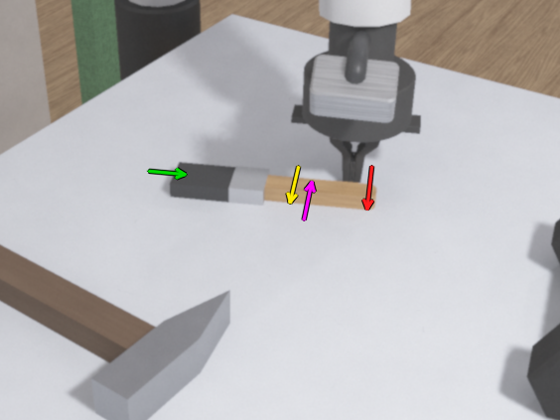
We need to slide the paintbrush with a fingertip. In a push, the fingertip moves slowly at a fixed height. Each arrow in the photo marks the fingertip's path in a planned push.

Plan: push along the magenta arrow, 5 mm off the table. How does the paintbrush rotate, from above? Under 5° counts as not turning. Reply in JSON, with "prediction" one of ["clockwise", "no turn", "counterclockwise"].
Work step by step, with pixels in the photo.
The push goes from (304, 219) to (311, 182).
In the photo, it goes mostly up.
The center of mass is at (264, 187).
The push's line passes right of the center of mass.
Pushing up, right of the center of mass, turns it counterclockwise.
Answer: {"prediction": "counterclockwise"}
